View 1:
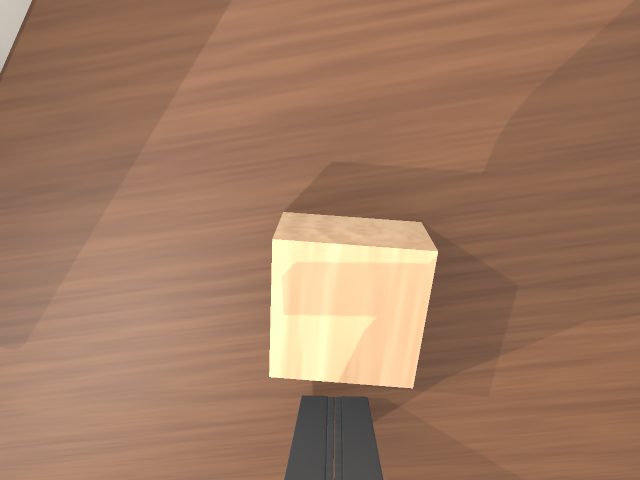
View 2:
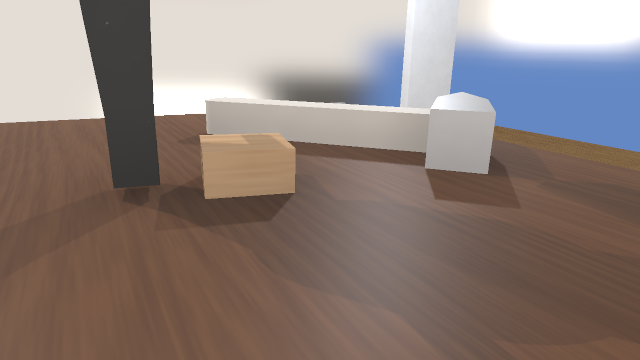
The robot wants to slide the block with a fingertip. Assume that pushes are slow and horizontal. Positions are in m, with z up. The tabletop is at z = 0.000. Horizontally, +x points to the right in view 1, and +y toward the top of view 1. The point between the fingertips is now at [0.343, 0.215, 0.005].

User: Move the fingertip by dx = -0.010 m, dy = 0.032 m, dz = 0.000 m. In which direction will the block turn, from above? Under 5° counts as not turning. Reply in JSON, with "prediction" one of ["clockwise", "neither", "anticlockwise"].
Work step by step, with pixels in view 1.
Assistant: The push goes from [334, 418] to [299, 328].
In view 1, it goes mostly up.
The center of mass is at [346, 298]. Projected to the push's height, it's at [346, 288].
The push's line passes left of the center of mass.
Pushing up, left of the center of mass, turns it clockwise.
Answer: {"prediction": "clockwise"}

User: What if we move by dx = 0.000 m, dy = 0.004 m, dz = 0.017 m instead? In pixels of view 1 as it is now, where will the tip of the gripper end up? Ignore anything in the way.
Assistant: [334, 456]

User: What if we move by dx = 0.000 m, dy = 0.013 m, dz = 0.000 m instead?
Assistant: [335, 385]
